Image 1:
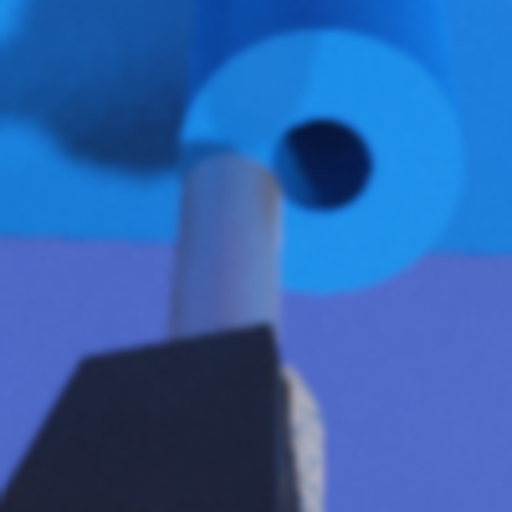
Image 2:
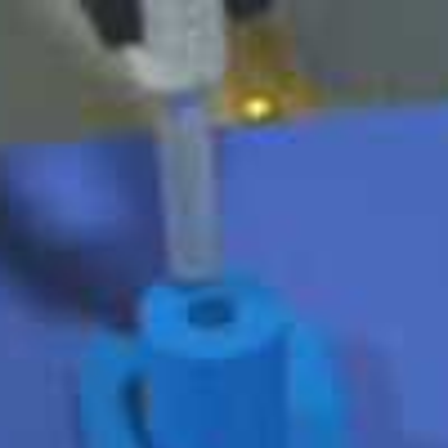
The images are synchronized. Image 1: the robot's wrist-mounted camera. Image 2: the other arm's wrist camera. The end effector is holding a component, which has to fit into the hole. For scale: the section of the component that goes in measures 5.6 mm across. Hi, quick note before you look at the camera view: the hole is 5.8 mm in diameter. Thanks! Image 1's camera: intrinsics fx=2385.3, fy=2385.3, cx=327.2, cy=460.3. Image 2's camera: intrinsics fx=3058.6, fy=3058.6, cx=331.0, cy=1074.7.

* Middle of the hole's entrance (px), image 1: (321, 165)
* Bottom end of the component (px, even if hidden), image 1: (230, 193)
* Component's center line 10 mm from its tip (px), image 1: (225, 277)
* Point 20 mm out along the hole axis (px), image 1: (323, 333)
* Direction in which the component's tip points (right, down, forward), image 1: [-0.01, -0.53, 0.85]
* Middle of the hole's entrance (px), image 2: (211, 312)
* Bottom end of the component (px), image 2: (195, 272)
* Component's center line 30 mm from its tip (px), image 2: (176, 25)
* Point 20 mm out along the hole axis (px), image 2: (203, 153)
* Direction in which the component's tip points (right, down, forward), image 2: [0.03, 0.63, 0.78]
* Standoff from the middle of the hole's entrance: 1.8 mm
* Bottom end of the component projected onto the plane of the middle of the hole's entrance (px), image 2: (196, 285)
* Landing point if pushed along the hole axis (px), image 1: (231, 180)
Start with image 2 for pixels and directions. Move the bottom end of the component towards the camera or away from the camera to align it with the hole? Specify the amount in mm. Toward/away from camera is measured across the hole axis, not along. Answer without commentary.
Towards, 4.9 mm
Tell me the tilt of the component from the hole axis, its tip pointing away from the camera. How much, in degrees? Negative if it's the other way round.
0.2
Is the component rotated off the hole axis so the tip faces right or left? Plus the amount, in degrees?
Right, 0.9°
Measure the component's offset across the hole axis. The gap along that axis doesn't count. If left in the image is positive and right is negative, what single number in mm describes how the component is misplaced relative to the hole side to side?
+1.5 mm
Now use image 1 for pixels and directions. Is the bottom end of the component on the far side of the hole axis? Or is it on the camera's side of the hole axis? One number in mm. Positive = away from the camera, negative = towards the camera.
1.0
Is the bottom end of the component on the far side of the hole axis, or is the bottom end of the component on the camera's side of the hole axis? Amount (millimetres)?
Far side, 1.0 mm
